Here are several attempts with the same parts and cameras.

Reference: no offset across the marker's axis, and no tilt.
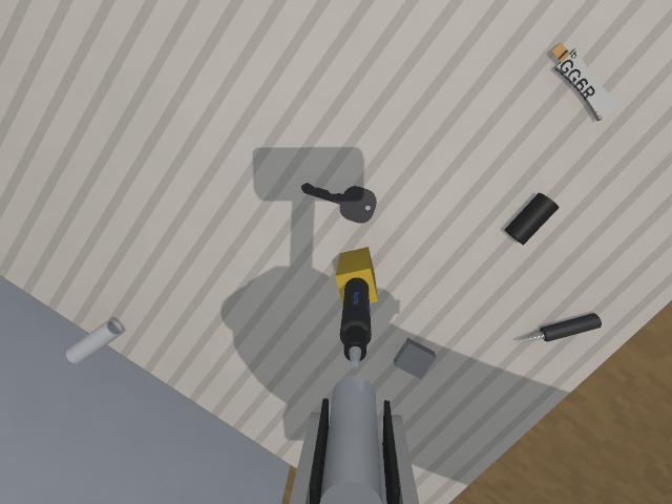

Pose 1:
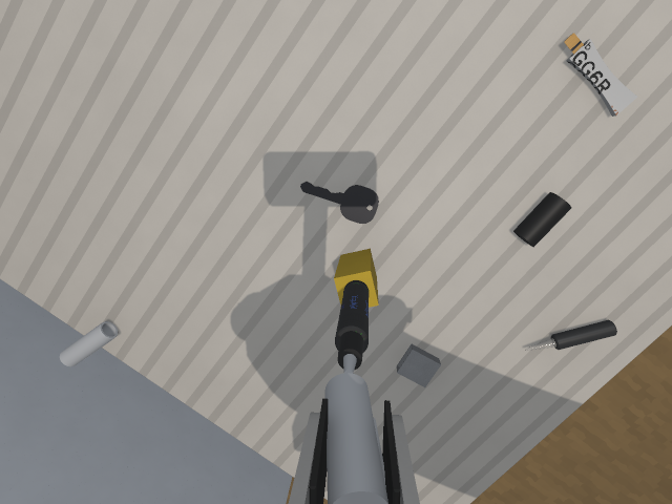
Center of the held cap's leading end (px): (346, 390)
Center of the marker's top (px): (348, 373)

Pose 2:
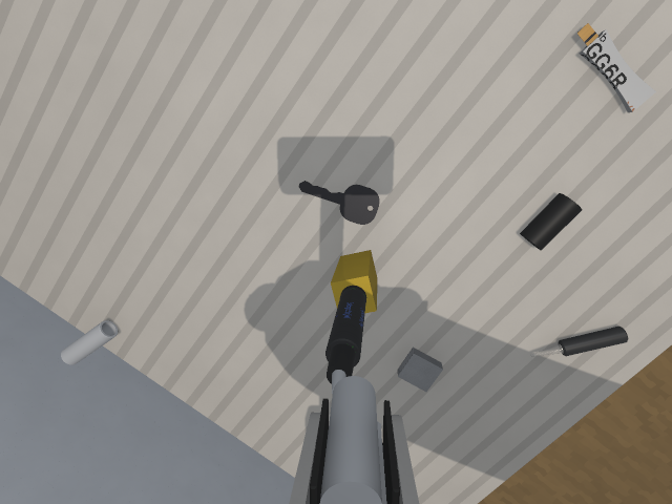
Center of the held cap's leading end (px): (354, 394)
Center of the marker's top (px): (336, 391)

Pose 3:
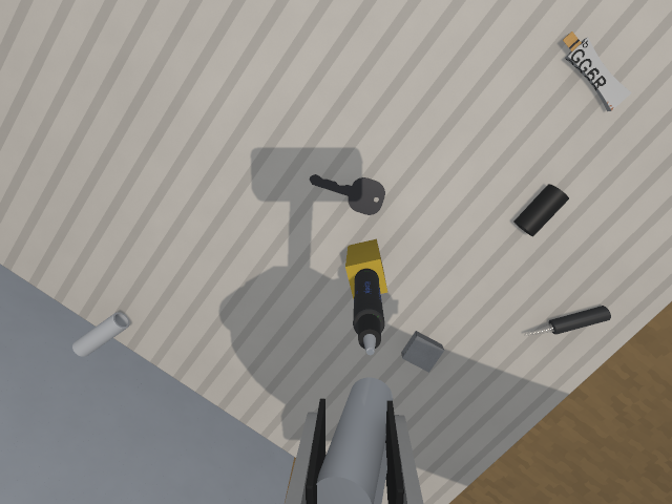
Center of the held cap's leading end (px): (371, 396)
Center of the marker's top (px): (370, 351)

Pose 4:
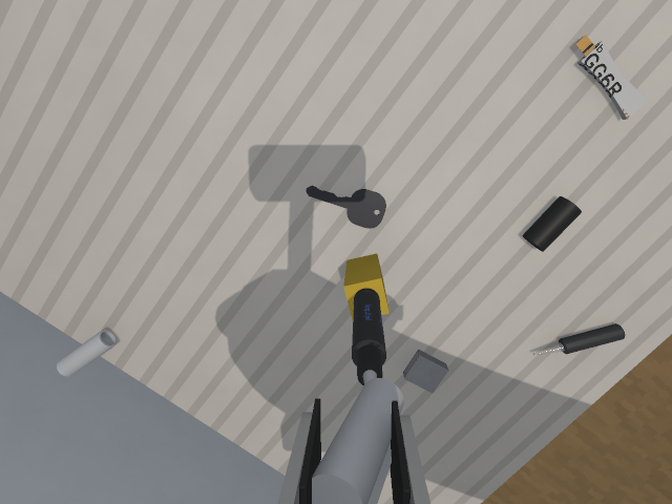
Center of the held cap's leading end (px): (382, 397)
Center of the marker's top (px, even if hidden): (370, 391)
